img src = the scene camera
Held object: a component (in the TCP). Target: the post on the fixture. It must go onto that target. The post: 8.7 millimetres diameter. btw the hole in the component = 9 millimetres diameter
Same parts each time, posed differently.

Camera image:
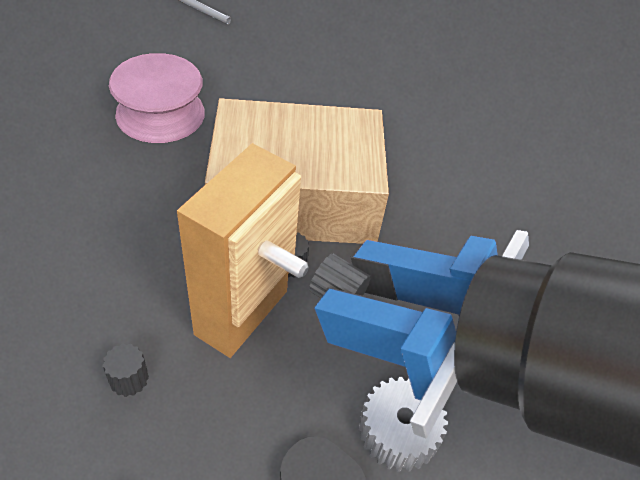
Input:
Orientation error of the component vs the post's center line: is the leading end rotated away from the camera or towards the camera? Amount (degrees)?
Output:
towards, 0.7°

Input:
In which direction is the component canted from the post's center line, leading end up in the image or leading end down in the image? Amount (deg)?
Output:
up, 1.9°

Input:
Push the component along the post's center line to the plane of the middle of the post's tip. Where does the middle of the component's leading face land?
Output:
(308,265)

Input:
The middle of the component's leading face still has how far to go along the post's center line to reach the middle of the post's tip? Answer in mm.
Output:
7.8 mm

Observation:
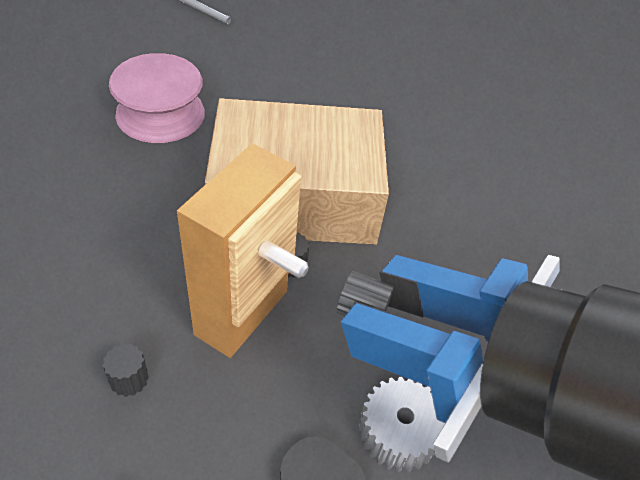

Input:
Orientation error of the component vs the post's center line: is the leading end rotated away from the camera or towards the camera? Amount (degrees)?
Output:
towards, 5.9°

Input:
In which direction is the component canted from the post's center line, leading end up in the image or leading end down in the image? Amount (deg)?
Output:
down, 8.9°

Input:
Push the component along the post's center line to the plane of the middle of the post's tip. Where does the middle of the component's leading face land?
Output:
(307,270)

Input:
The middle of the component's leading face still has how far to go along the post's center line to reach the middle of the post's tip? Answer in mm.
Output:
22.0 mm
